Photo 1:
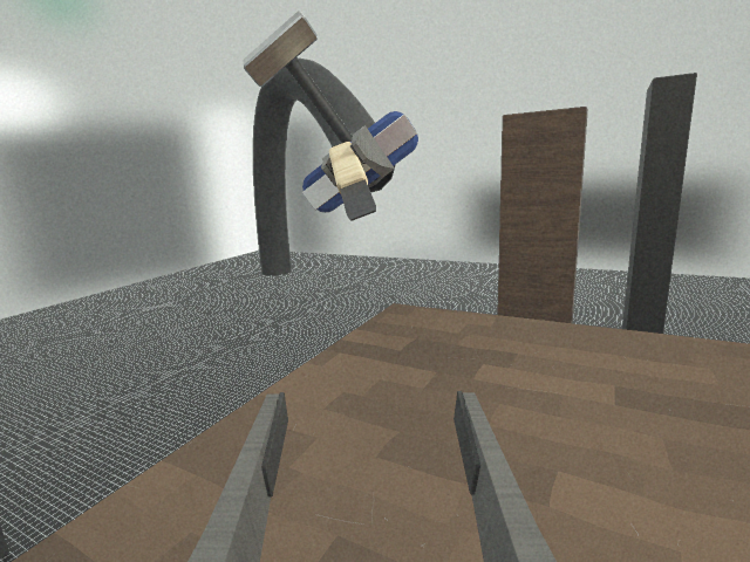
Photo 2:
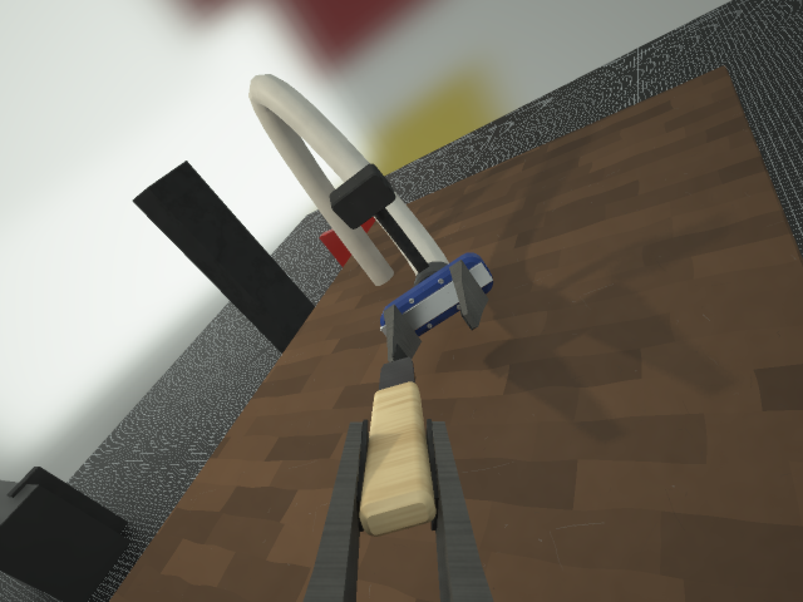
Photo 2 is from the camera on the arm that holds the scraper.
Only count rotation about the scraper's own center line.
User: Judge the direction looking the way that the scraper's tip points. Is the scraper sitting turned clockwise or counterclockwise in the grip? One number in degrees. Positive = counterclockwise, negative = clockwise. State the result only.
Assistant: +16

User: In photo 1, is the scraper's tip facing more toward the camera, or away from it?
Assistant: Toward

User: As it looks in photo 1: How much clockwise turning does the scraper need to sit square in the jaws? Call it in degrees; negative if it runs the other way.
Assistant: -16

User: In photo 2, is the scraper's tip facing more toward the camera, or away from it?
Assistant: Away

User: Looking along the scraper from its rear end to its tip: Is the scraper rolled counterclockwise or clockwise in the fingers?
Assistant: Counterclockwise

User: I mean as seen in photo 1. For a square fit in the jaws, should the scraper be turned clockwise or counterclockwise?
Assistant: Counterclockwise
